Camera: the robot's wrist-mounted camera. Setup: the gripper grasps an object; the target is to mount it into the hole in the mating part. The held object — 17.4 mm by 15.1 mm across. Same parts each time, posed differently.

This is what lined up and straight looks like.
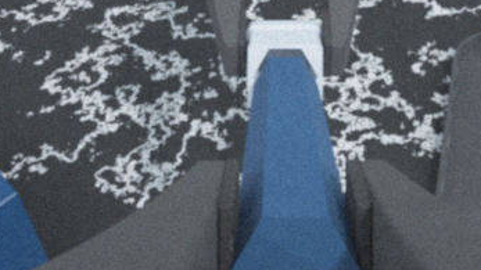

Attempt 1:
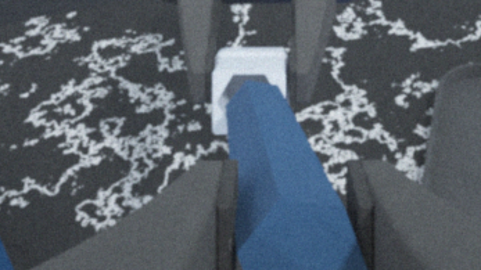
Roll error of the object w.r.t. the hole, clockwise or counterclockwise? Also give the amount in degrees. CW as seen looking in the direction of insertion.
10 degrees clockwise
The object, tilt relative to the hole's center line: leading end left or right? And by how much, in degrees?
5 degrees left
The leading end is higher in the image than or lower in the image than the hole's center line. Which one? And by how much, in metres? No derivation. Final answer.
0.0007 m higher
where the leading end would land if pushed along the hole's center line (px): (258, 99)
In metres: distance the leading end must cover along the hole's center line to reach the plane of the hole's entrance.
Can't tell exactly from nearly end-on: probably 0.0000 to 0.0180 m. A look from the side would help.

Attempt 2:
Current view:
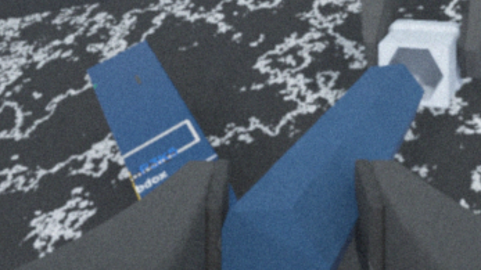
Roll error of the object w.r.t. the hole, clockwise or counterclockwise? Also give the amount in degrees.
10 degrees counterclockwise
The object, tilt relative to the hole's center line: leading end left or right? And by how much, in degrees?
1 degree left
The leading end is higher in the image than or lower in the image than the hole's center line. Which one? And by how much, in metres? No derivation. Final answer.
0.0017 m higher
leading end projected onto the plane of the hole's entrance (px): (409, 67)
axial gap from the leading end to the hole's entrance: 0.0288 m

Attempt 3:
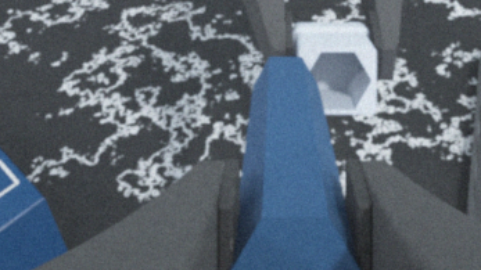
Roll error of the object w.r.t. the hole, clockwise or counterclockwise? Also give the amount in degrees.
0 degrees
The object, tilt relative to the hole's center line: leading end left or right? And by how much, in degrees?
0 degrees
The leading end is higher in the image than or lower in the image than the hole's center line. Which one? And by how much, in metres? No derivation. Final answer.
0.0004 m lower
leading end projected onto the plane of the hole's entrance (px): (285, 82)
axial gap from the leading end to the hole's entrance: 0.0024 m

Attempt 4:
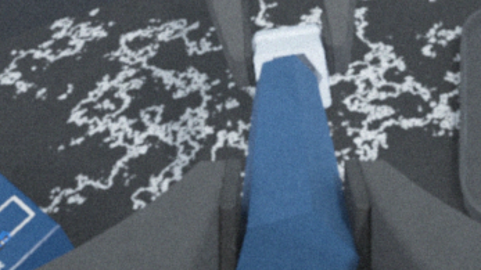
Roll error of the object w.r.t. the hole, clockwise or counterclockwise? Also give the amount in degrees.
7 degrees counterclockwise
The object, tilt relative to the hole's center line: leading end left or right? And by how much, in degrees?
0 degrees
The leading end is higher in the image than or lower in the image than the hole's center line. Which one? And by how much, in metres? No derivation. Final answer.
0.0043 m higher
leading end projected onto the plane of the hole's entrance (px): (284, 66)
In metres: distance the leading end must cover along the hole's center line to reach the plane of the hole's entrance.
Can't tell exactly from nearly end-on: probably 0.0040 to 0.0260 m. A look from the side would help.

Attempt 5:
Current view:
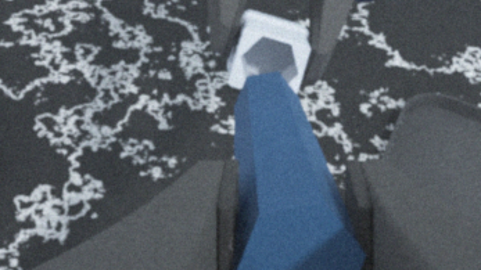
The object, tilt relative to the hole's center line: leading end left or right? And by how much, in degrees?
2 degrees left
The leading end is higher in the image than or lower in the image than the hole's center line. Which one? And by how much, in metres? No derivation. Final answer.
0.0050 m lower
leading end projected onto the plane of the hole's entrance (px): (265, 82)
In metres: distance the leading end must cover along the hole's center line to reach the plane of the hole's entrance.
Can't tell exactly from nearly end-on: probably 0.0060 to 0.0280 m. A look from the side would help.

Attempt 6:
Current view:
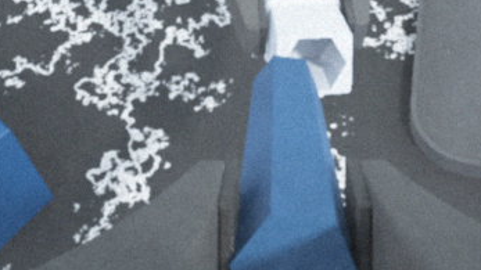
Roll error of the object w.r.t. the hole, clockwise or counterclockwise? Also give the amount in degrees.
9 degrees clockwise
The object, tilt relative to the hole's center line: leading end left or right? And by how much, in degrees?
2 degrees right
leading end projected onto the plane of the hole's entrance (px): (283, 74)
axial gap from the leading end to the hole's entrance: 0.0061 m

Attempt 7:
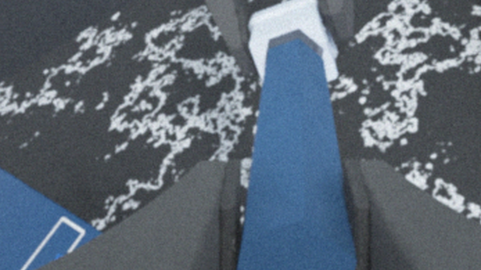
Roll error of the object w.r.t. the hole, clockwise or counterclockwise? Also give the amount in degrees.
0 degrees
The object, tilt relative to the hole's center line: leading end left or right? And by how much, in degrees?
0 degrees
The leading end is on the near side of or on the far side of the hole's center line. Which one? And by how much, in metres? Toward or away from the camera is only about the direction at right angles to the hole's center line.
0.0003 m to the near side
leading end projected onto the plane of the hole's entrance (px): (293, 58)
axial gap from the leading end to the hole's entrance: 0.0107 m
